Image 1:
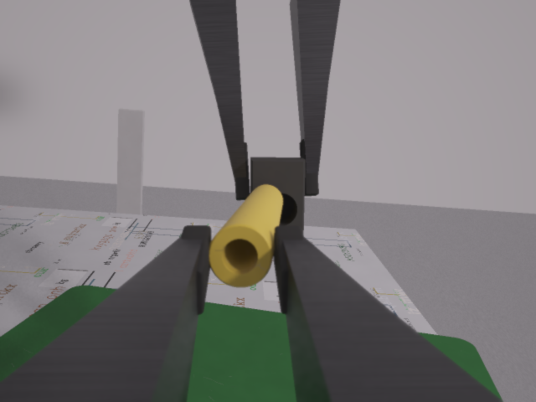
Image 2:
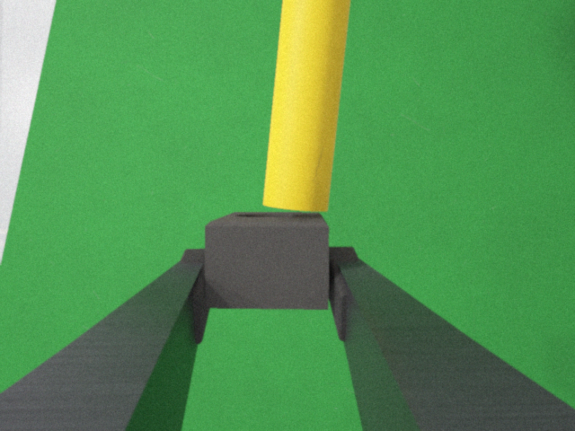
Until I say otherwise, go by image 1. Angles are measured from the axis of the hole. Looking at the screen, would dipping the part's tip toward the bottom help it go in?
No
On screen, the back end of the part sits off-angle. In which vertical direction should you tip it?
Down
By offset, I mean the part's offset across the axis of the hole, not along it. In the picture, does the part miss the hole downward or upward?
It misses upward in the picture.
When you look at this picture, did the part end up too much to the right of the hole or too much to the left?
left
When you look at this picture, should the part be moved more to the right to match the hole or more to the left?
right
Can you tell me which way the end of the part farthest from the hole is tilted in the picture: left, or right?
Left
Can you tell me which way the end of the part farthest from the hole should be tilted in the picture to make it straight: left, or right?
Right
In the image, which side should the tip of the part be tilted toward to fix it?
Left
